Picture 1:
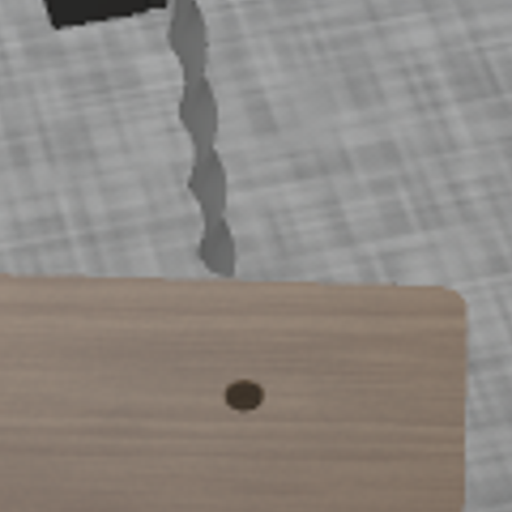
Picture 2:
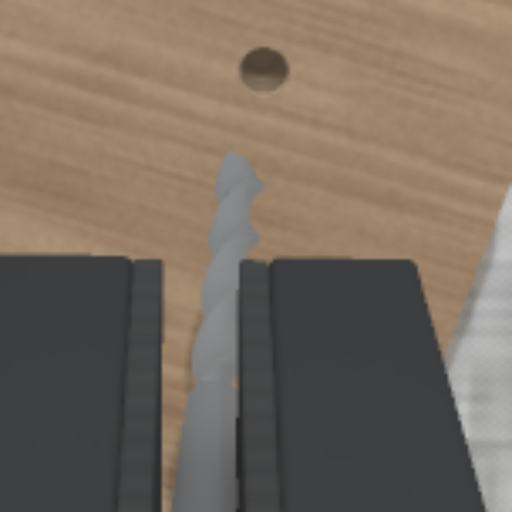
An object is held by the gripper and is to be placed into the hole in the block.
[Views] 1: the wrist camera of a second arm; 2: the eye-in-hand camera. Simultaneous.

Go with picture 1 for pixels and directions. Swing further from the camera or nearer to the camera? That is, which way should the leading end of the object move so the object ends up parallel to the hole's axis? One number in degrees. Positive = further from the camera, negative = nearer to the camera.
1
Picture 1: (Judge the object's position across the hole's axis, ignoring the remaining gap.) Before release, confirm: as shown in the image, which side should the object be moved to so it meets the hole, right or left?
Right
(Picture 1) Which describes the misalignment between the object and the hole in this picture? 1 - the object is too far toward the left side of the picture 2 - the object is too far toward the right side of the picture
1
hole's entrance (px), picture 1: (244, 395)
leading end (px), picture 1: (219, 267)
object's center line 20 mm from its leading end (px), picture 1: (196, 105)
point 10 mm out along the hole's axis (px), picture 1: (241, 324)
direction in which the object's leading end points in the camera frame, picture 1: [0.06, 0.67, 0.74]
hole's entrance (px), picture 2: (263, 71)
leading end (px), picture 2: (242, 171)
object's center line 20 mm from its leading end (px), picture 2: (228, 296)
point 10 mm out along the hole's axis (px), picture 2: (266, 123)
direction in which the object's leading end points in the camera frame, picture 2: [0.08, -0.25, 0.96]
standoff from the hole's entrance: 18.2 mm
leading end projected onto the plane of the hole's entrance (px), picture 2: (239, 72)
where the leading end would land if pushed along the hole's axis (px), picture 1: (225, 399)
